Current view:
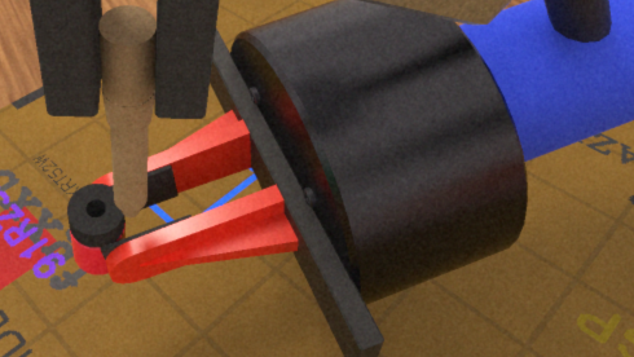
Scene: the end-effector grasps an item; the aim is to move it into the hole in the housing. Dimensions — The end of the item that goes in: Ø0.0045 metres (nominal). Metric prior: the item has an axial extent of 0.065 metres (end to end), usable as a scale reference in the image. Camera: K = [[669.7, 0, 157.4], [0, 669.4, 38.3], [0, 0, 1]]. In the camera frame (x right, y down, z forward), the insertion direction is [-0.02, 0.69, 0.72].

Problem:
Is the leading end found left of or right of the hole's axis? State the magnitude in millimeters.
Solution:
right, 8.7 mm
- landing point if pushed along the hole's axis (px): (130, 221)
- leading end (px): (130, 209)
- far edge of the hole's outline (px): (95, 199)
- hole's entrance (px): (96, 208)
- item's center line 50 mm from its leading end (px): (128, 78)
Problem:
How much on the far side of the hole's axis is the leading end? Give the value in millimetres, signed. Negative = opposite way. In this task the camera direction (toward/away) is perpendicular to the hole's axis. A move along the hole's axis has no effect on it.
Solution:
-4.4
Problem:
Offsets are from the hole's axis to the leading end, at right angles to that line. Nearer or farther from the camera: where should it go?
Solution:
farther
